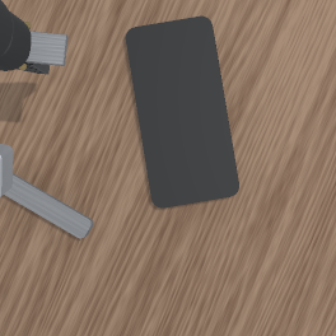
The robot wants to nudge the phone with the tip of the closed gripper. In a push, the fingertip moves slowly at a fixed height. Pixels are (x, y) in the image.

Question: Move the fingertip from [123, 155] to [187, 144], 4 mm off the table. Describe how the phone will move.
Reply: It slides, and turns counterclockwise by about 25° (seen from above).
